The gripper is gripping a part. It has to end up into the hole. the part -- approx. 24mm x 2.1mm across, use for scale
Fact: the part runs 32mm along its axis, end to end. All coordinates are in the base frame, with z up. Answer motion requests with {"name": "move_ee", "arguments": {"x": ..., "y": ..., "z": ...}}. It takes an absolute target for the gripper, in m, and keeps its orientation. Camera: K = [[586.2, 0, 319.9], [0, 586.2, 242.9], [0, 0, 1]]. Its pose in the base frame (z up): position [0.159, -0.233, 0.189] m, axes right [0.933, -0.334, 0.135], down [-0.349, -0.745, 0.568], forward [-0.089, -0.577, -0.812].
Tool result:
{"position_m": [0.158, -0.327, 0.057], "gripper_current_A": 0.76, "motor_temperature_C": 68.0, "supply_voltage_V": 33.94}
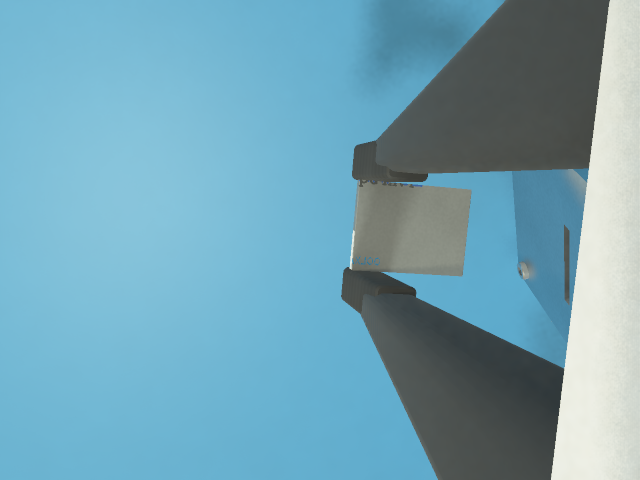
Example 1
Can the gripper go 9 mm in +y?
{"name": "move_ee", "arguments": {"x": 0.158, "y": -0.318, "z": 0.057}}
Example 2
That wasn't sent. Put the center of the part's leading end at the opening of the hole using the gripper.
{"name": "move_ee", "arguments": {"x": 0.176, "y": -0.330, "z": 0.079}}
